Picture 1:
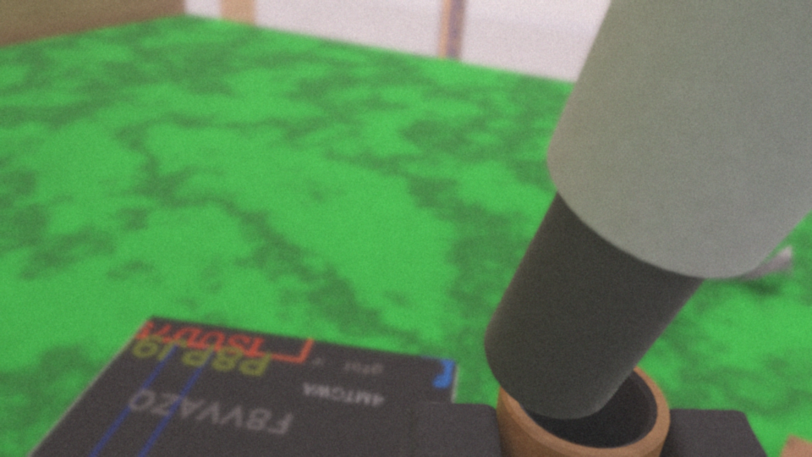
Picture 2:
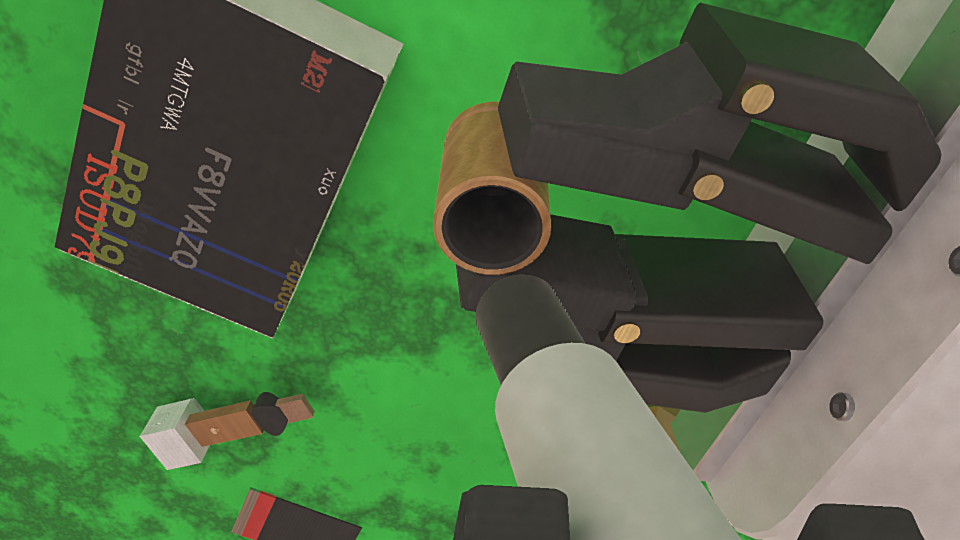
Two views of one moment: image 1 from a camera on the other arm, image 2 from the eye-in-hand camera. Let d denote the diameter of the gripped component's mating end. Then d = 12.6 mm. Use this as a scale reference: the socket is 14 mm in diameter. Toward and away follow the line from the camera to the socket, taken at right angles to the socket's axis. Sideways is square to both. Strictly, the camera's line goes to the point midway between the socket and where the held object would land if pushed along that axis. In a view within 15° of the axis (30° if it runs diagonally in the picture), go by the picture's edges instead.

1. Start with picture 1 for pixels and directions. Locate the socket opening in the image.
(584, 392)
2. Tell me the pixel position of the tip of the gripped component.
(546, 361)
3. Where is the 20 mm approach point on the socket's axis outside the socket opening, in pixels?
(625, 234)
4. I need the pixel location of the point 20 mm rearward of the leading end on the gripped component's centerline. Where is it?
(648, 203)
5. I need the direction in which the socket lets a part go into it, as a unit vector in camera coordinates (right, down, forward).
[-0.06, 0.86, 0.51]
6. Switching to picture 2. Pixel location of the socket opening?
(492, 228)
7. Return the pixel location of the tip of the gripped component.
(515, 310)
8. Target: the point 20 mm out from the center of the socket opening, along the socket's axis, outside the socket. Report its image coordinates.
(489, 312)
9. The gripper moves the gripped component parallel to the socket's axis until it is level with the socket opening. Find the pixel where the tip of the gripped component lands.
(515, 272)
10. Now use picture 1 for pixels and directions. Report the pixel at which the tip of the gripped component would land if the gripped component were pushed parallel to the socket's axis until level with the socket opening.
(531, 432)
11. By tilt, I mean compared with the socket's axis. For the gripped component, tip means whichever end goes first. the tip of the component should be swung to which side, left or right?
right
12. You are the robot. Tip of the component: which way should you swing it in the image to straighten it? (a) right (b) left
a
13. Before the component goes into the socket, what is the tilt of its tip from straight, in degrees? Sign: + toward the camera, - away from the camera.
-8°
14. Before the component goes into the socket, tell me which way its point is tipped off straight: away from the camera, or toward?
Away
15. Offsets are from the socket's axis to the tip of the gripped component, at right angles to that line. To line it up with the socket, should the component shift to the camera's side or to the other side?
the other side
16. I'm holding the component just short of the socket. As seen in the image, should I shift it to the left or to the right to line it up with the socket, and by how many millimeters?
To the right, 4.2 mm
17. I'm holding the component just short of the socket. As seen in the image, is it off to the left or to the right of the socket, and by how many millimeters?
To the left, 4.2 mm
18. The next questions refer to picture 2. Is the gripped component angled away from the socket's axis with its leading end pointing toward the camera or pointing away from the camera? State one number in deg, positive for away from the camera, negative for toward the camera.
7
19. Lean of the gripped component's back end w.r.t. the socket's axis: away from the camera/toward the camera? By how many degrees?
7° toward
